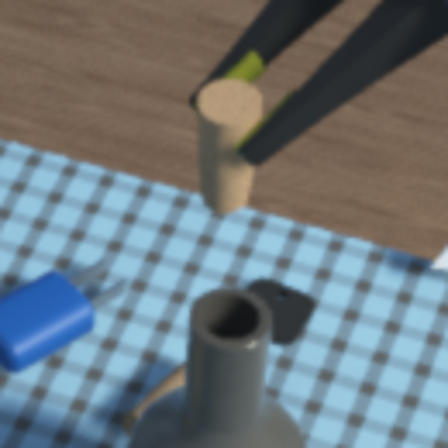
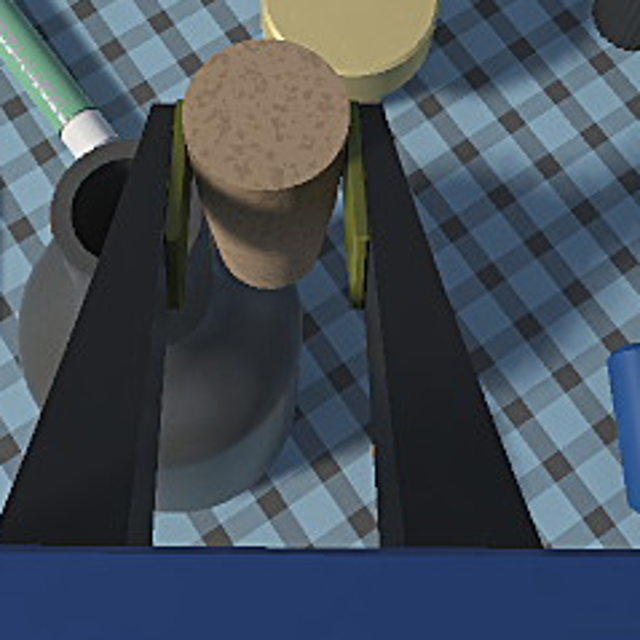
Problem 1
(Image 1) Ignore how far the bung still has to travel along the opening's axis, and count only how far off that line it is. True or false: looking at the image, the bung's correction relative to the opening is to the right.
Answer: True

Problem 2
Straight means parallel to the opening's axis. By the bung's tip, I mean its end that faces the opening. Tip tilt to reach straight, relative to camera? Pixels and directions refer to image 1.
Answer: 2° toward the camera.

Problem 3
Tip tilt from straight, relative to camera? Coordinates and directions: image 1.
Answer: 2° away from the camera.

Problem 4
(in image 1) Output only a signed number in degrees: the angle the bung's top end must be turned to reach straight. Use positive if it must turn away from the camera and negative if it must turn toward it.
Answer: 2

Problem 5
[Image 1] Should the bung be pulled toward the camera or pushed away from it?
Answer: pulled

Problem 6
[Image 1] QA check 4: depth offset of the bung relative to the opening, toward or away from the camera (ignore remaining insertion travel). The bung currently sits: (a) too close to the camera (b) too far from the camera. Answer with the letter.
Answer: b
